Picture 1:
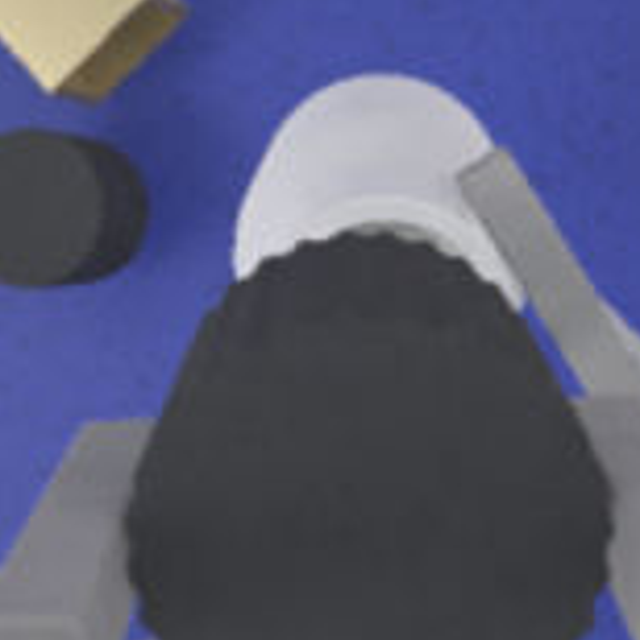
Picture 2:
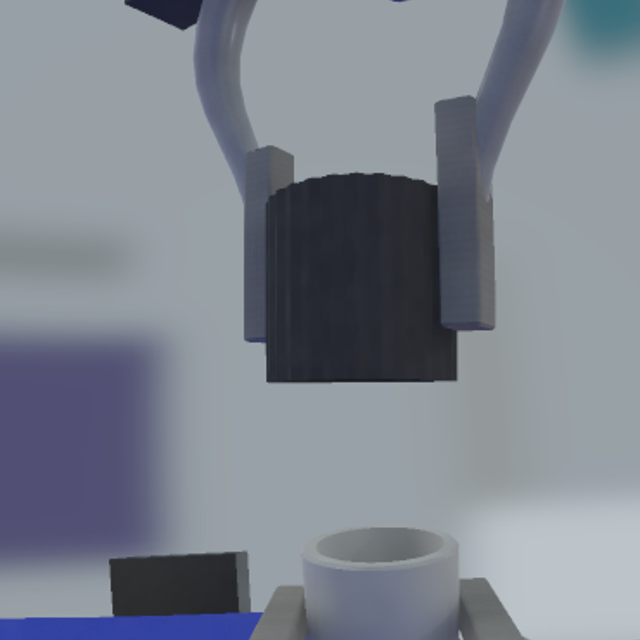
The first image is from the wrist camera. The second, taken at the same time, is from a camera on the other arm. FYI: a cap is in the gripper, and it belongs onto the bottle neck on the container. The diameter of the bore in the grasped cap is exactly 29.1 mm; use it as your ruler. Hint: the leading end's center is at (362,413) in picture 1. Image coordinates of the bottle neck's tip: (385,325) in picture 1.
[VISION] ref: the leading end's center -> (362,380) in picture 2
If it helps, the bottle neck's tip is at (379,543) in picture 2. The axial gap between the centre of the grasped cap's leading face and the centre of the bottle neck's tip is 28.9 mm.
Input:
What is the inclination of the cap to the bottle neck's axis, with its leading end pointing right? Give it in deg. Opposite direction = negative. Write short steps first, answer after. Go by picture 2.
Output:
Leading end at (362,380)
30 mm back along its center line: (360,214)
If it were straight, that would be at (353,214)
The difference has a component of 6.6 px right
At about 5.74 px/mm, that's 6.6 / 5.74 = 1.1 mm
Its back end leans asin(1.1 / 30) = 2° that way, so its leading end points left
Answer: -2

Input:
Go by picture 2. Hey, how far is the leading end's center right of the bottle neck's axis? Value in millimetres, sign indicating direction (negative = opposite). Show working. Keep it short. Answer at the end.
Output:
Leading end at (362,380), bottle neck at (379,543)
Gap along the axis ≈ 28.9 mm
Pushed straight on, it lands at (369,541)
Its miss has a component of 10.3 px left
Scale that way ≈ 5.54 px/mm
Offset = 10.3 / 5.54 = 1.9 mm
Answer: -1.9

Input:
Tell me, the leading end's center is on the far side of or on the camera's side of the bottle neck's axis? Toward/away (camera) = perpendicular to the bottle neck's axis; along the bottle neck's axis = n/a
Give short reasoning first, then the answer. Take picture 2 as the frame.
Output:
Picture 2: leading end at (362,380), bottle neck at (379,543)
Picture 1: leading end at (362,413), bottle neck at (385,325)
Let g be the gap along the axis, d the offset away from picture 2's camera, and s the offset to the right in picture 2
s ≈ -1.9 mm
In picture 2 it looks 28.1 mm out along the axis: 0.96 g + 0.27 d = 28.1
In picture 1 it looks 7.7 mm out along the axis: 0.27 g - 0.82 d - 0.5 s = 7.7
Solving: g = 28.9 mm, d = 1.3 mm
Answer: Far side

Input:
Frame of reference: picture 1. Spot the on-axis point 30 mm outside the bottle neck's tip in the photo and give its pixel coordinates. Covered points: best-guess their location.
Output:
(388,417)

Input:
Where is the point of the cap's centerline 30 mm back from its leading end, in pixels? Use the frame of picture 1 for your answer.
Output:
(369,543)

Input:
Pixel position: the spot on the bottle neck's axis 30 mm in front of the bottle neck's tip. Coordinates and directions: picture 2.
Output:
(372,373)

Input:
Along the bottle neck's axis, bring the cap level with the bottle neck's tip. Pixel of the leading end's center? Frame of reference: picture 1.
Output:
(365,325)

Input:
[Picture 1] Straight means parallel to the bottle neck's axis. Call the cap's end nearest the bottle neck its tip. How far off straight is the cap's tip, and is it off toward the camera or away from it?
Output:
2°, away from the camera

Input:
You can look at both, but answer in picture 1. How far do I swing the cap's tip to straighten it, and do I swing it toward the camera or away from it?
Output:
2°, toward the camera
